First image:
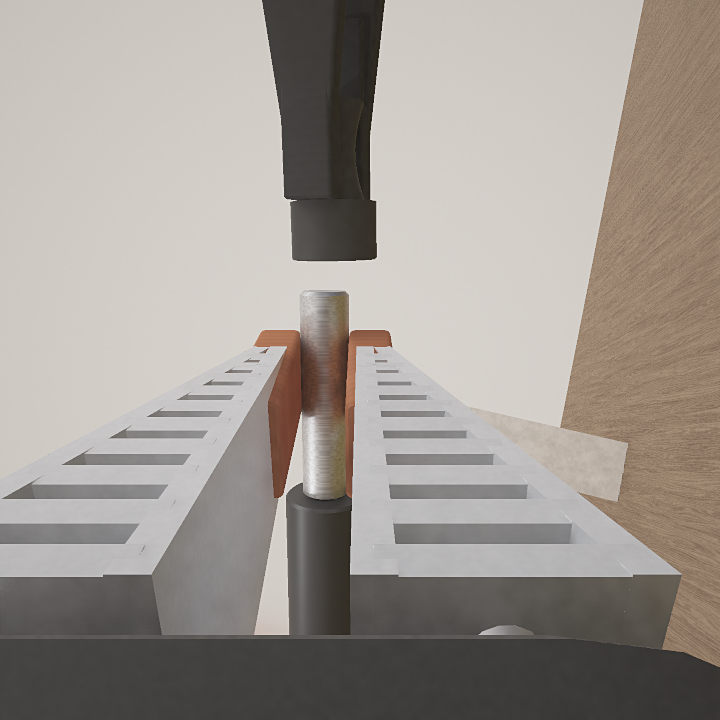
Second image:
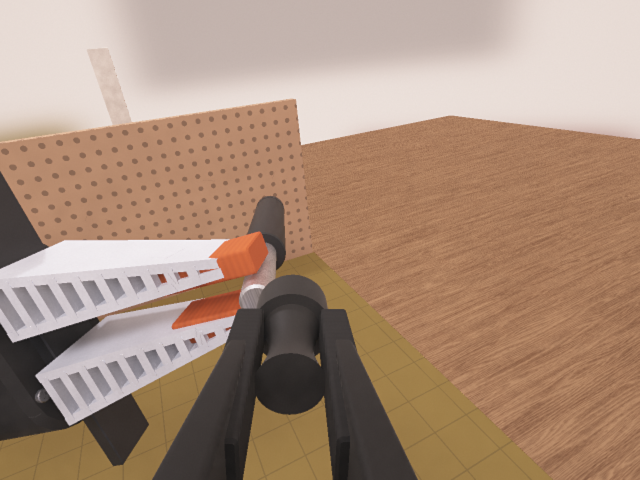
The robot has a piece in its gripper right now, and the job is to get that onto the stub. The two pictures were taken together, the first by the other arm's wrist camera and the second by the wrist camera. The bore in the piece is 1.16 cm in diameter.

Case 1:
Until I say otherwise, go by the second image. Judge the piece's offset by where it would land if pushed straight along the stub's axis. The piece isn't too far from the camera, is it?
No, it isn't.
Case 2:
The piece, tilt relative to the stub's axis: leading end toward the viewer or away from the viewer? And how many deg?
0°
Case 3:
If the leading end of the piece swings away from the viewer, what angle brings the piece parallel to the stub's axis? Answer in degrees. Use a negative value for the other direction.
0
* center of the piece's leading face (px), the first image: (334, 259)
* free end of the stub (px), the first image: (324, 291)
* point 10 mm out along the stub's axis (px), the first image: (323, 243)
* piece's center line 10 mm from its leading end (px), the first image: (333, 215)
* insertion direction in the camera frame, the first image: [0.00, 0.98, 0.18]
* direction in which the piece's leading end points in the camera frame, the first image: [0.01, 0.98, 0.22]
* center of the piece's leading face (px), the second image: (292, 306)
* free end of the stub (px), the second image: (256, 301)
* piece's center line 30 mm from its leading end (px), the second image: (290, 373)
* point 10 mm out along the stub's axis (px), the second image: (254, 317)
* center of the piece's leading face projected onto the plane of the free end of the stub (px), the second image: (291, 296)
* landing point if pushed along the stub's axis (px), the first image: (334, 288)
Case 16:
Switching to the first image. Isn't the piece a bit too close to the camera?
No
